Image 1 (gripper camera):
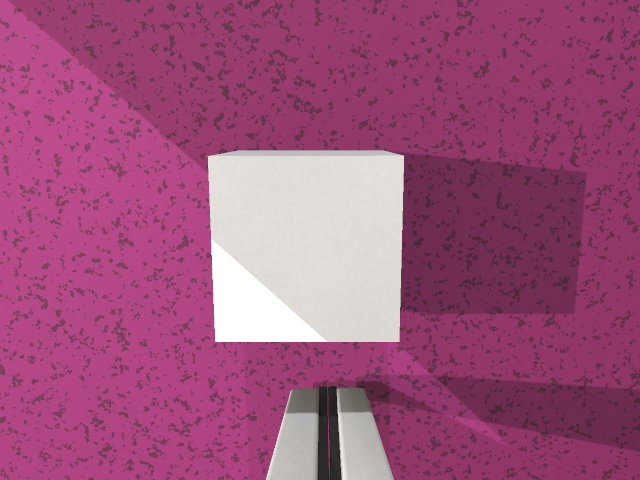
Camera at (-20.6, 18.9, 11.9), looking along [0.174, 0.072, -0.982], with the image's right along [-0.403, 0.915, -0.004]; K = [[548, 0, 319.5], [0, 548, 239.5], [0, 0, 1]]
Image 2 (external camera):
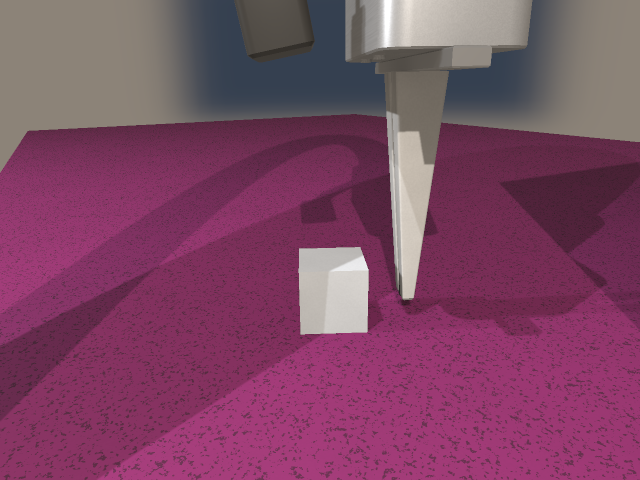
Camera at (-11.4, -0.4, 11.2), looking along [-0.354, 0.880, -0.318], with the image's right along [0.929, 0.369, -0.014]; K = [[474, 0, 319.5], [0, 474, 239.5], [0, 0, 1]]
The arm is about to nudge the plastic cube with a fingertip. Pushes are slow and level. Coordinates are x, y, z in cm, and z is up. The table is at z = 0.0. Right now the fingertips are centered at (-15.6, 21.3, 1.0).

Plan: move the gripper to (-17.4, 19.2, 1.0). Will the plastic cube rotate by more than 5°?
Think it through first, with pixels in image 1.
The push goes from (327, 397) to (271, 287).
In image 1, it goes mostly up.
The center of mass is at (308, 234). Projected to the push's height, it's at (309, 229).
The push's line passes left of the center of mass.
Pushing up, left of the center of mass, turns it clockwise.
Answer: Yes.

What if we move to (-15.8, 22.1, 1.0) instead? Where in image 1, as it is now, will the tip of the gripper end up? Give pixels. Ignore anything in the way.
(365, 401)

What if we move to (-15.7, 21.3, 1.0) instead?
(330, 392)
